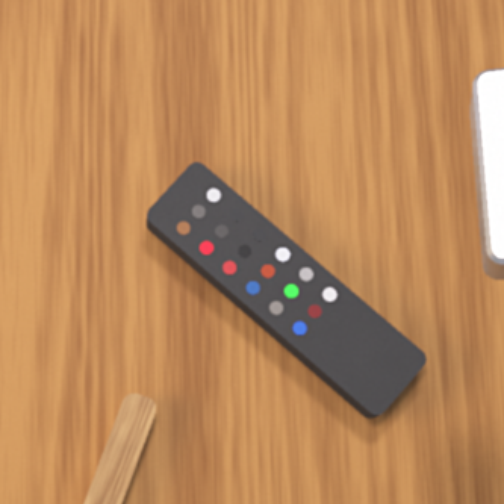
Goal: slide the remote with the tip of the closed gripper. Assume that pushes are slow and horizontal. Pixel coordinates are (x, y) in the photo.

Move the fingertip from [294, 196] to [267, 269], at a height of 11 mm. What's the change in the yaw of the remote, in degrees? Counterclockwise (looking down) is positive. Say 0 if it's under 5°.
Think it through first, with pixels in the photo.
In the photo, it goes mostly down.
The center of mass is at [283, 289].
The push's line passes left of the center of mass.
Pushing down, left of the center of mass, turns it counterclockwise.
Answer: 16
